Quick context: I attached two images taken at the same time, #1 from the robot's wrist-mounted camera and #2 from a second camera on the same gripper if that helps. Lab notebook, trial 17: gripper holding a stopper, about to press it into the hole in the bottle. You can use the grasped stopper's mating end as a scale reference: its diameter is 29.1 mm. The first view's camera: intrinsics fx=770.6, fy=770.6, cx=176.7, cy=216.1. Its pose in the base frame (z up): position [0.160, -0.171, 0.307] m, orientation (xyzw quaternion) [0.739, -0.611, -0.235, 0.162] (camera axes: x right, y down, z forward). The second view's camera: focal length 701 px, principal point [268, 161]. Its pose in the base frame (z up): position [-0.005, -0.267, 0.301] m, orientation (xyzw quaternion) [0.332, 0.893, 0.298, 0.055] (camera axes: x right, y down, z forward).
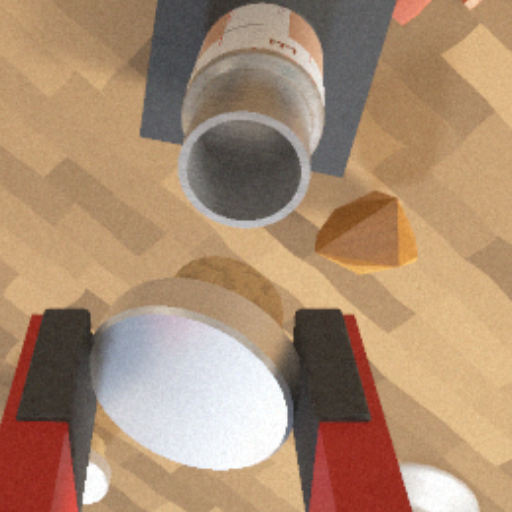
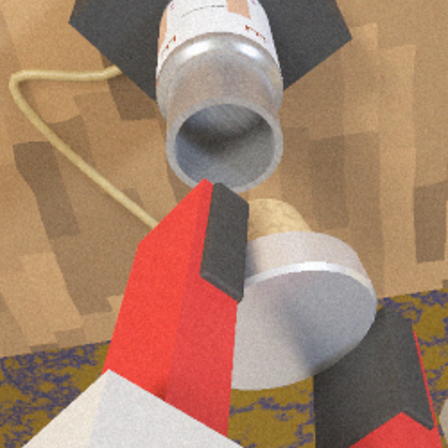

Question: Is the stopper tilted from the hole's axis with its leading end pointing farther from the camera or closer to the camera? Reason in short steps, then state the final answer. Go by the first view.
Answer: Leading end at [226, 304]
20 mm back along its center line: [197, 368]
If it were straight, that would be at [216, 368]
The difference has a component of 3.9 px farther from the camera
At about 3.84 px/mm, that's 3.9 / 3.84 = 1.0 mm
Its tail end leans asin(1.0 / 20) = 3° that way, so its leading end points closer to the camera
Final answer: Closer
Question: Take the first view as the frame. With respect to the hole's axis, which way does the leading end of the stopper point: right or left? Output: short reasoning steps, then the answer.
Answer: Leading end at [226, 304]
20 mm back along its center line: [197, 368]
If it were straight, that would be at [216, 368]
The difference has a component of 19.1 px left
At about 5.21 px/mm, that's 19.1 / 5.21 = 3.7 mm
Its tail end leans asin(3.7 / 20) = 11° that way, so its leading end points right
Final answer: Right
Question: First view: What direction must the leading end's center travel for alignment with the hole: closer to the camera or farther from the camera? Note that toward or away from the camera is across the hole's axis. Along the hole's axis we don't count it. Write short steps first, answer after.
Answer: The first view: leading end at [226, 304], hole at [243, 172]
The second view: leading end at [253, 238], hole at [225, 148]
Let g be the gap along the axis, d the offset away from the first view's camera, and s the offset to the right in the first view
s ≈ 0.9 mm
In the first view it looks 28.3 mm out along the axis: 0.48 g + 0.88 d = 28.3
In the second view it looks 21.6 mm out along the axis: 0.56 g - 0.53 d - 0.64 s = 21.6
Solving: g = 46.2 mm, d = 7.0 mm
Final answer: Closer
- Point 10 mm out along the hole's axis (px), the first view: [240, 191]
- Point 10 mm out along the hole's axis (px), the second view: [227, 167]
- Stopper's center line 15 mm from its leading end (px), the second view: [269, 287]
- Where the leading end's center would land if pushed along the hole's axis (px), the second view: [239, 132]
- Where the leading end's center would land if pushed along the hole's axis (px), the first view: [243, 195]
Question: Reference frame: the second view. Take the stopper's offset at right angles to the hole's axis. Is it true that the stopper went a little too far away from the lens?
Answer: No
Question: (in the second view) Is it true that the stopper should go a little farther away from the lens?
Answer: Yes
